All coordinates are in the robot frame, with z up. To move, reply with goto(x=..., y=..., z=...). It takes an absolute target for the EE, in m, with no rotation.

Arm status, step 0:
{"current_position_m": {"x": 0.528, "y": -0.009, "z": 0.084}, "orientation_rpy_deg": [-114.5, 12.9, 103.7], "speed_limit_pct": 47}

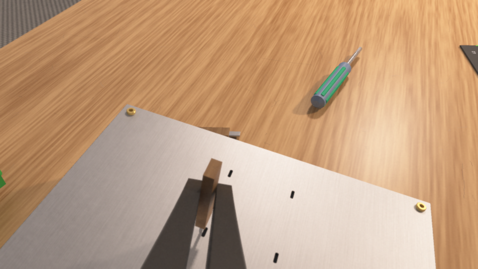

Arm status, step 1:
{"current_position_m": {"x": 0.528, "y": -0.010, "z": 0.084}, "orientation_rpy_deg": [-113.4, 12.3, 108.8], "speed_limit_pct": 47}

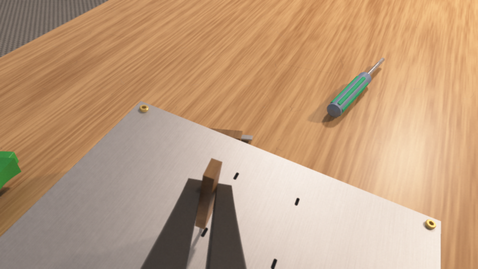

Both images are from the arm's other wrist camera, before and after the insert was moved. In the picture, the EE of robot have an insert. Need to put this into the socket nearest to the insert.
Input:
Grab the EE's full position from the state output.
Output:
{"x": 0.528, "y": -0.010, "z": 0.084}
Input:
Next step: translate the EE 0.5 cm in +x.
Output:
goto(x=0.533, y=-0.010, z=0.084)
